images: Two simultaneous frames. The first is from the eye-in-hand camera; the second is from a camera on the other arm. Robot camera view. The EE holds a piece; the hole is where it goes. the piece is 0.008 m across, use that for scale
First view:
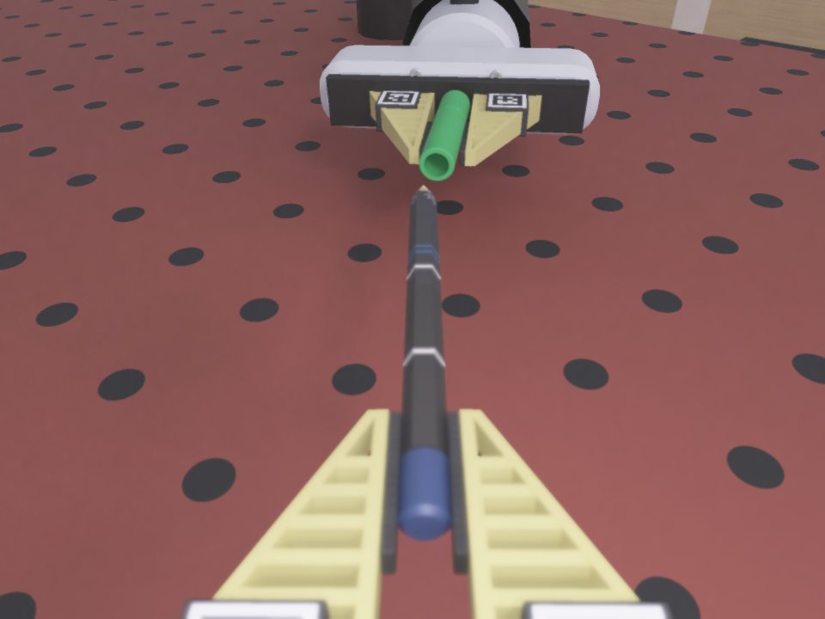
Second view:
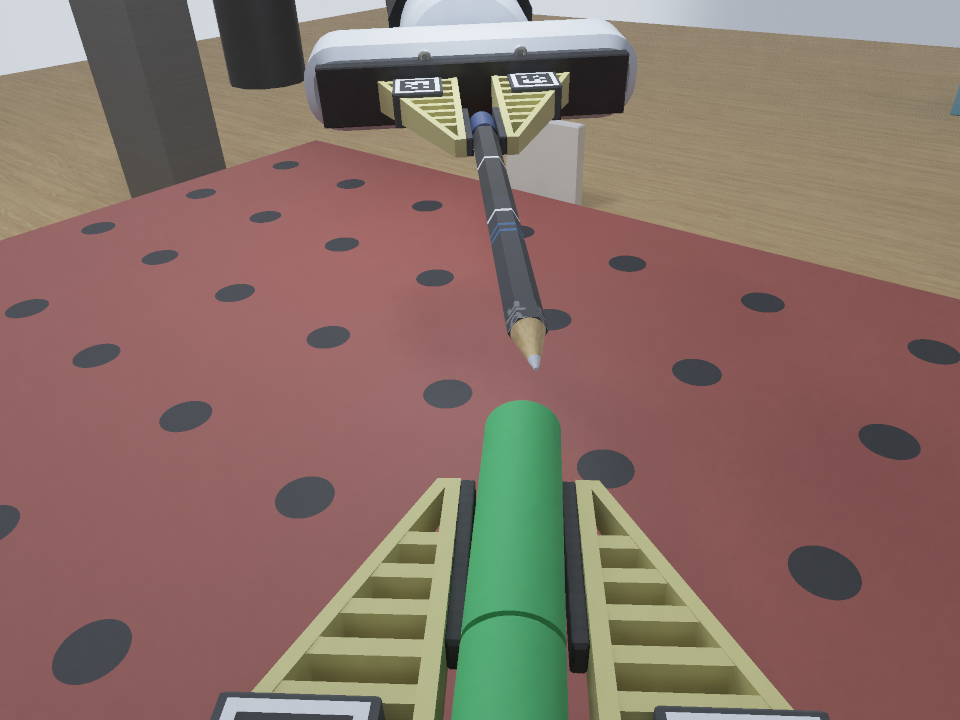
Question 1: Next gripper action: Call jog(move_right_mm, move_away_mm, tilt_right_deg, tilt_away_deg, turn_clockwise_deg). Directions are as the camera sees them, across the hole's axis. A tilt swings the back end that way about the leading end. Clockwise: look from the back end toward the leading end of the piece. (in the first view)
jog(1.9, -0.3, -7, 7, 0)
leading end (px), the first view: [423, 186]
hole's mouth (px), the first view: [436, 165]
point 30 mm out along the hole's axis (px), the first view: [423, 207]
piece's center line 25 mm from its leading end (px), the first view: [423, 220]
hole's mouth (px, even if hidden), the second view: [522, 429]
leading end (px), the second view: [536, 369]
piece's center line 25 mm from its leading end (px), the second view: [519, 294]
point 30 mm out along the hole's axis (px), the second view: [527, 332]
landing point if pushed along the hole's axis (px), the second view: [535, 428]
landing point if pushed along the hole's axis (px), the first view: [430, 164]

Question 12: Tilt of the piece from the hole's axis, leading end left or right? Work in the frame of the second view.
right

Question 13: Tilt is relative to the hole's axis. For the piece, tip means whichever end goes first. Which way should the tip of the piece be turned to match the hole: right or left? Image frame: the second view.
Left

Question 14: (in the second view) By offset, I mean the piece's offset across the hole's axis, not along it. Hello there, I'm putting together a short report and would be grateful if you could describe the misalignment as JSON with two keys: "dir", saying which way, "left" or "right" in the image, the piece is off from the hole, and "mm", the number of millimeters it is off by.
{"dir": "right", "mm": 1.9}
